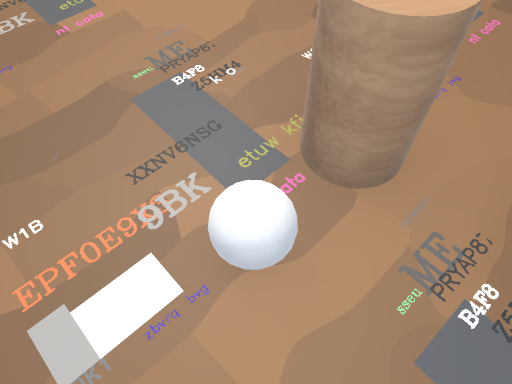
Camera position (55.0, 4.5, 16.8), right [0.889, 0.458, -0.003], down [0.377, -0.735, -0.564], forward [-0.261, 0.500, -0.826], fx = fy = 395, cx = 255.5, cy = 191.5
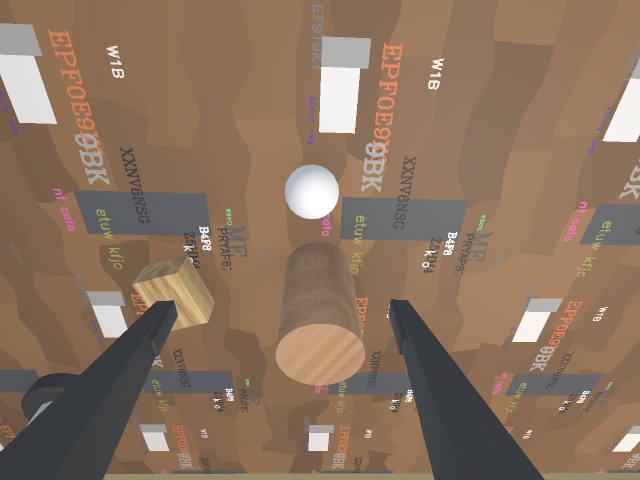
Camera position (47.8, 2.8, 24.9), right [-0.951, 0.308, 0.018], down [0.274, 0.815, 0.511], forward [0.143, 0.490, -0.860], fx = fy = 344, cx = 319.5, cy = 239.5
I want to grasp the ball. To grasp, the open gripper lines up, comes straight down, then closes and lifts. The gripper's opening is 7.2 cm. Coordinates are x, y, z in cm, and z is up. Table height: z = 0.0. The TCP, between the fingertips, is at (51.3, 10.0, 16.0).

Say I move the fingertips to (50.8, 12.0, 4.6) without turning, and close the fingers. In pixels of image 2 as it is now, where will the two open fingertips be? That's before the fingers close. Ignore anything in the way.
(258, 209) and (369, 210)

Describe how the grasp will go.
The fingers miss it, and close on air.

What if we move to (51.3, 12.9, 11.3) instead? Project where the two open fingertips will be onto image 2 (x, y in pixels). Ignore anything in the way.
(239, 286) and (383, 285)
